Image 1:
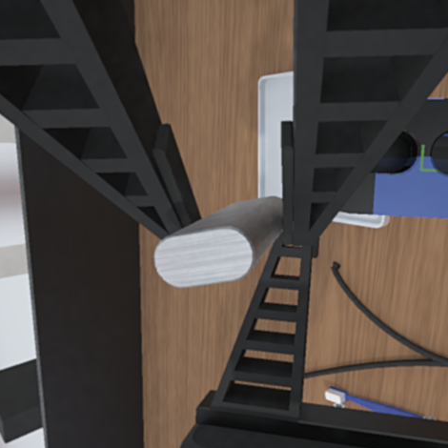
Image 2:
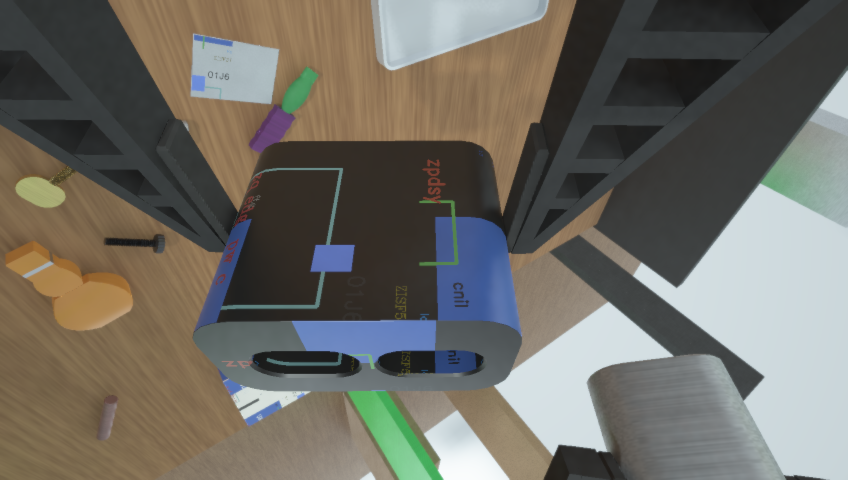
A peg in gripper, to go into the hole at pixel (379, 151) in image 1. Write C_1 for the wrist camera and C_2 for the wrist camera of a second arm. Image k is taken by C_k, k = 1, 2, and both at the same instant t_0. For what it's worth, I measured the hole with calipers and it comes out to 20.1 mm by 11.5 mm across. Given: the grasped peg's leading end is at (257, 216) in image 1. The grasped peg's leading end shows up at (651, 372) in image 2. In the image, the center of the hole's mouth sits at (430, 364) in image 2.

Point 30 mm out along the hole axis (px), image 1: (393, 145)
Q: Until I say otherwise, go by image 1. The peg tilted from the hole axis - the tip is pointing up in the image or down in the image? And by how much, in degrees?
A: Up, 3°
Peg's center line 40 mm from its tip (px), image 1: (204, 257)
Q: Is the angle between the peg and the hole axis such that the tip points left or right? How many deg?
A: Right, 1°
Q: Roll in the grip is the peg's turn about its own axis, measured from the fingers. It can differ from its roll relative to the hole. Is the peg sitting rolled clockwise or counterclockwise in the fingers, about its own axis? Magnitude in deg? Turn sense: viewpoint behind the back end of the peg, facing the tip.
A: Counterclockwise, 10°
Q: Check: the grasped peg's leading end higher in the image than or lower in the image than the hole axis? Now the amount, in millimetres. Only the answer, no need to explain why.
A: Lower, 17.0 mm
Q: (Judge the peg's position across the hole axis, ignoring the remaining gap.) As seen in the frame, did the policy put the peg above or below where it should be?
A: Below
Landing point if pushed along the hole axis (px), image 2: (631, 317)
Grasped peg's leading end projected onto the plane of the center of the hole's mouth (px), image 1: (264, 212)
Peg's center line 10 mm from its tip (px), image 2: (682, 447)
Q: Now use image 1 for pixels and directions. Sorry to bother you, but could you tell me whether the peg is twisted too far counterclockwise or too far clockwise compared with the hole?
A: Counterclockwise
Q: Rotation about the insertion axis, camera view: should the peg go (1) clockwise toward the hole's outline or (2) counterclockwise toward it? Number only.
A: 1
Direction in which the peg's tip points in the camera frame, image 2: [-0.03, -0.74, 0.68]
